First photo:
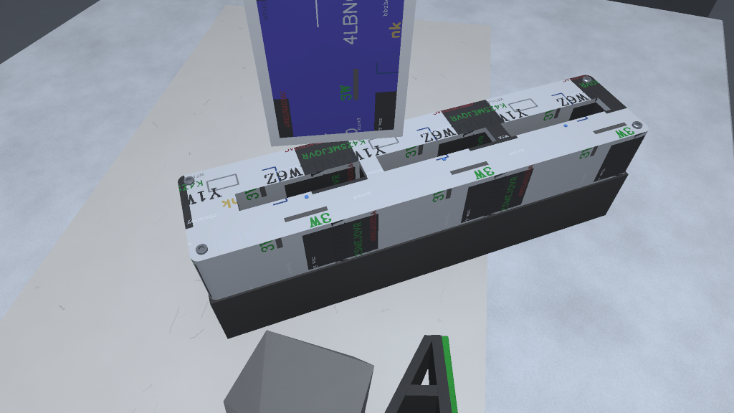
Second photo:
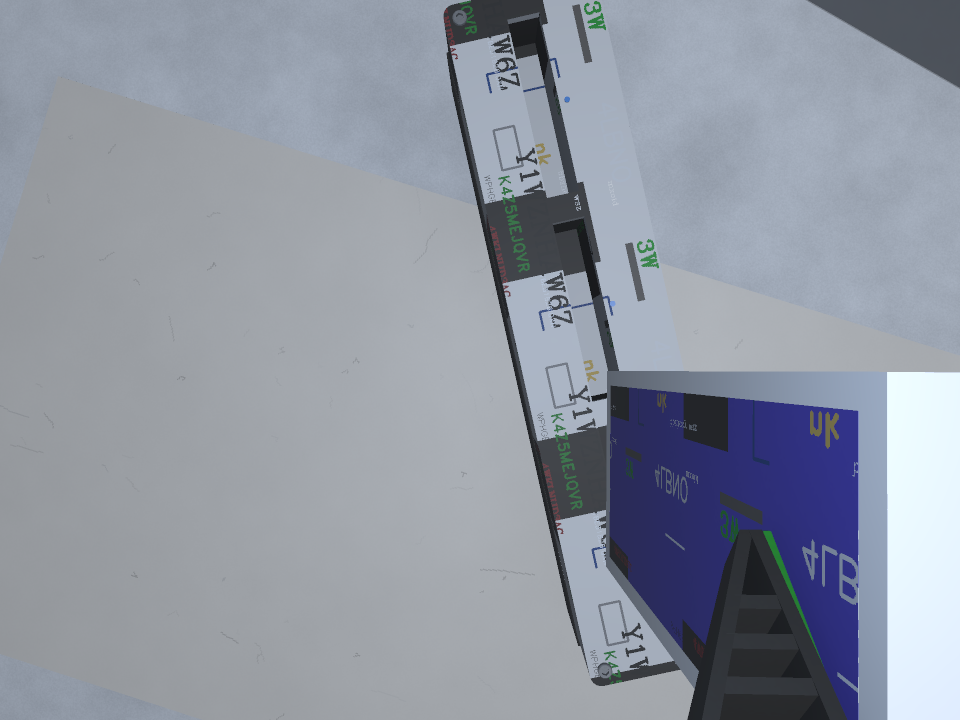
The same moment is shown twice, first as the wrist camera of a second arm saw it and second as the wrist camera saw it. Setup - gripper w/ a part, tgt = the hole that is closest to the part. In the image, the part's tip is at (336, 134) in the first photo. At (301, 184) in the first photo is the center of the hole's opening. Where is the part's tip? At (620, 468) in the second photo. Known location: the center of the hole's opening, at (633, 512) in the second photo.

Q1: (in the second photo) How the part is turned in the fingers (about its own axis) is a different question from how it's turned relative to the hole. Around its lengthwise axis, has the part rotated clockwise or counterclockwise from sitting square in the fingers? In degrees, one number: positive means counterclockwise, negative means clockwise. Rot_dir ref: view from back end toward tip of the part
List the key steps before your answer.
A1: Across its tip, its midline runs from (619, 566) to (621, 371)
Square in the fingers, that would run from (619, 566) to (621, 371)
So it's rolled about 0°
Answer: 0
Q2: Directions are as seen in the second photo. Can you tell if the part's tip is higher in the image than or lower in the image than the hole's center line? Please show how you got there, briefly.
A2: Tip at (620, 468), hole at (633, 512)
Gap along the axis ≈ 21.9 mm
Pushed straight in, it lands at (607, 457)
Its miss has a component of 55.3 px toward the top of the picture
Scale that way ≈ 2.86 px/mm
Offset = 55.3 / 2.86 = 19.3 mm
Answer: higher
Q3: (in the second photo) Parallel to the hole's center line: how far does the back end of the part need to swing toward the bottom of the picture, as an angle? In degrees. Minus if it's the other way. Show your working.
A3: Tip at (620, 468)
50 mm back along its center line: (672, 500)
If it were straight, that would be at (663, 505)
The difference has a component of 4.3 px toward the top of the picture
At about 4.22 px/mm, that's 4.3 / 4.22 = 1.0 mm
Its back end leans asin(1.0 / 50) = 1° that way, so its tip points toward the bottom of the picture
Answer: 1
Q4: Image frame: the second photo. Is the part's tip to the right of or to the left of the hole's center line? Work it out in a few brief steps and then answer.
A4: Tip at (620, 468), hole at (633, 512)
Gap along the axis ≈ 21.9 mm
Pushed straight in, it lands at (607, 457)
Its miss has a component of 26.0 px left
Scale that way ≈ 2.87 px/mm
Offset = 26.0 / 2.87 = 9.1 mm
Answer: left
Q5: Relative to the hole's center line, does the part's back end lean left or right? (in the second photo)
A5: right
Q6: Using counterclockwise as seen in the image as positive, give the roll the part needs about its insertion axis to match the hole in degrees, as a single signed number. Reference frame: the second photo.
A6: 13
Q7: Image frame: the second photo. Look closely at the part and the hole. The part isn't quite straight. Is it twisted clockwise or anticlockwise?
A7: clockwise
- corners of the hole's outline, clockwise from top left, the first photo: (234, 194), (359, 161), (367, 176), (239, 211)
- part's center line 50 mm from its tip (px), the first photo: (332, 41)
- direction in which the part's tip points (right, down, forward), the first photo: [-0.02, 0.62, 0.79]
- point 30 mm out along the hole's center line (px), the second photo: (655, 537)
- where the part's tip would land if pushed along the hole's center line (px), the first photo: (339, 167)
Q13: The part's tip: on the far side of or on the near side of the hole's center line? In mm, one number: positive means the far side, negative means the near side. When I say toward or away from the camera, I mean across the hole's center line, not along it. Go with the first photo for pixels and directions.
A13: 8.9
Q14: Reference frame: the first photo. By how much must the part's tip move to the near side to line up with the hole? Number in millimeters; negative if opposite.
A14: 8.9
